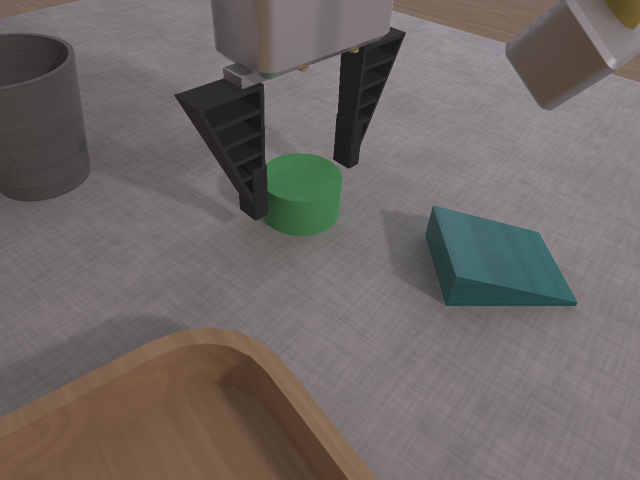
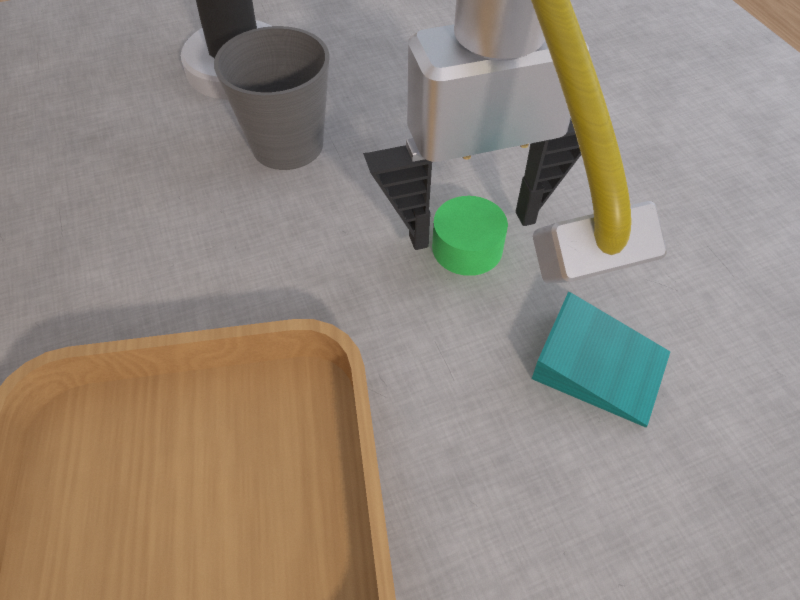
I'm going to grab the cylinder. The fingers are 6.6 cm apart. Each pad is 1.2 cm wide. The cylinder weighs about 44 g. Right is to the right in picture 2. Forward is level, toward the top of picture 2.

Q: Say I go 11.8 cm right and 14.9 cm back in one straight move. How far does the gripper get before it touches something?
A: About 10.3 cm
